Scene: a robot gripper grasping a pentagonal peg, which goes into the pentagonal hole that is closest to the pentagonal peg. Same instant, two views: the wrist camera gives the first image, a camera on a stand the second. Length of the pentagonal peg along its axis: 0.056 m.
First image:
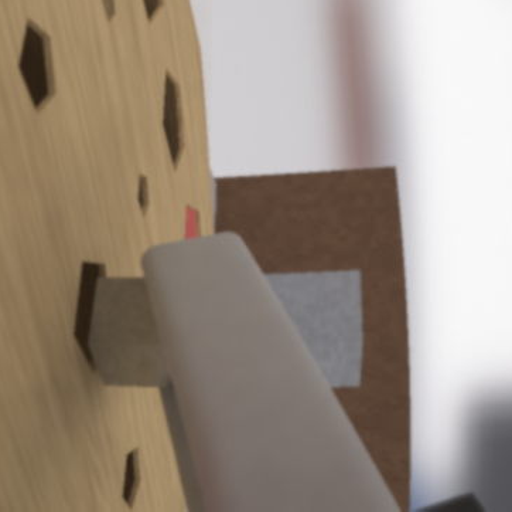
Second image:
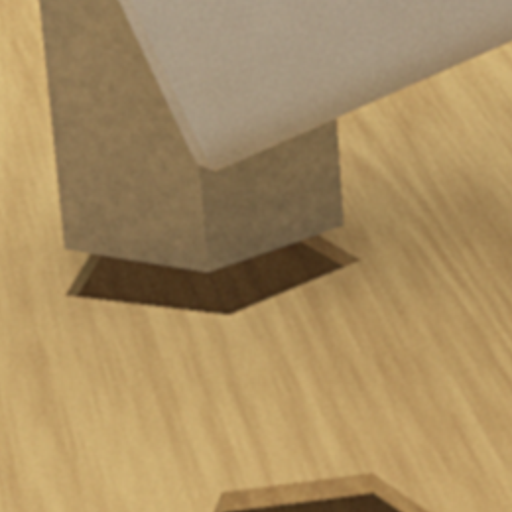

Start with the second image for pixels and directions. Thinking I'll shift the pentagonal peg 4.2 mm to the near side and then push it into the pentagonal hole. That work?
Not yet. Twist the pentagonal peg 5.6 degrees counterclockwise, as seen from its rear end. Then make that move, and slide it straight in.
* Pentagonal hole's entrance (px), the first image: (93,312)
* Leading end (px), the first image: (106,327)
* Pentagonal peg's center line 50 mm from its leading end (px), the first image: (329,325)
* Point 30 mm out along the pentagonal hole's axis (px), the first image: (226,312)
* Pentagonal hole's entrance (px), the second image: (207,261)
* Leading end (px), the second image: (202,222)
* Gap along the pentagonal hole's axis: 2.3 mm
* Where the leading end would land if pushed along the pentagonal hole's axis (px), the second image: (204,246)
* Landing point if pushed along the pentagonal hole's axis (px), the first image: (96,327)
